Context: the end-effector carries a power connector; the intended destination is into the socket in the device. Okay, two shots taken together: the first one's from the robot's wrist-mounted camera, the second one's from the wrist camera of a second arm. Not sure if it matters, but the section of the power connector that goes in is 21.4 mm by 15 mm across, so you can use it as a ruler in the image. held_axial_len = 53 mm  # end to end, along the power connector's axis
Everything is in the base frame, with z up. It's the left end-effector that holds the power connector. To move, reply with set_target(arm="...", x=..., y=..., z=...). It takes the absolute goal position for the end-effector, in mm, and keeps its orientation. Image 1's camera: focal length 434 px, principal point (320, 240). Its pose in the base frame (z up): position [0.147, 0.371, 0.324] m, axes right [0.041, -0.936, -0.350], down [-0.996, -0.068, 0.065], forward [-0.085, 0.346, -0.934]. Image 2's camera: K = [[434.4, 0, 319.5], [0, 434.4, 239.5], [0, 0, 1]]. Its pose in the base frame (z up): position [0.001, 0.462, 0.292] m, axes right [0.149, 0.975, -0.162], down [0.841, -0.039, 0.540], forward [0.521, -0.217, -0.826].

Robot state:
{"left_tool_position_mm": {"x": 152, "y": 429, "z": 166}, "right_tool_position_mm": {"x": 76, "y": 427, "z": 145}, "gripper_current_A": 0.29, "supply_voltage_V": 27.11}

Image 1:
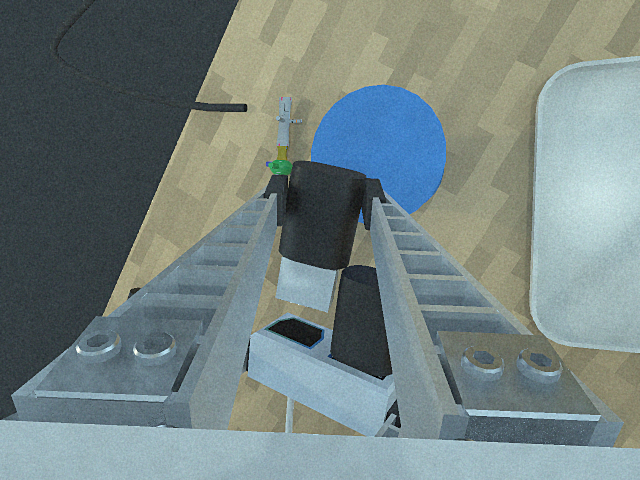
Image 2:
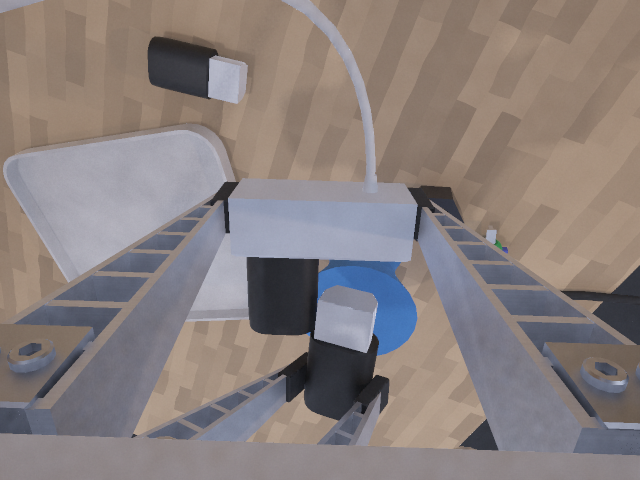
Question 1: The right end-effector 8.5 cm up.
set_target(arm="right", x=76, y=427, z=230)
